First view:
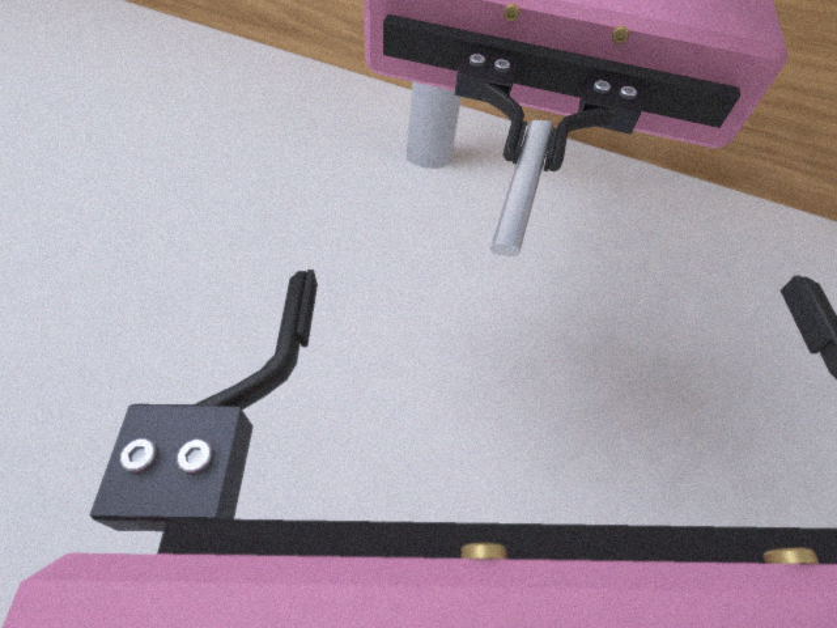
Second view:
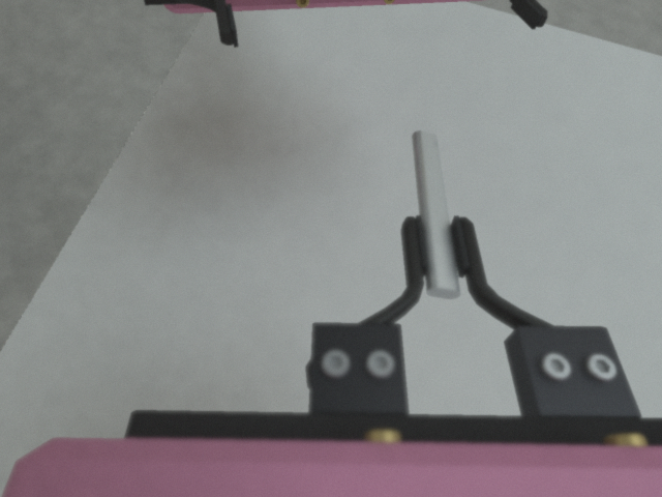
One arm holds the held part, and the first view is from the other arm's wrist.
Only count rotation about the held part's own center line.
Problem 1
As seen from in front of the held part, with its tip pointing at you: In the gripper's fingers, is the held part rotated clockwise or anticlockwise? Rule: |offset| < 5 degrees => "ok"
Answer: anticlockwise
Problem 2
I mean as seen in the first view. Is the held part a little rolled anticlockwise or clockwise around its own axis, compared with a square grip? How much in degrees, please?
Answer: 14 degrees anticlockwise
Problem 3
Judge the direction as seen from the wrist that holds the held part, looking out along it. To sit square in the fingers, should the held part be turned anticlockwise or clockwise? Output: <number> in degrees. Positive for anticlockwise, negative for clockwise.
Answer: 14
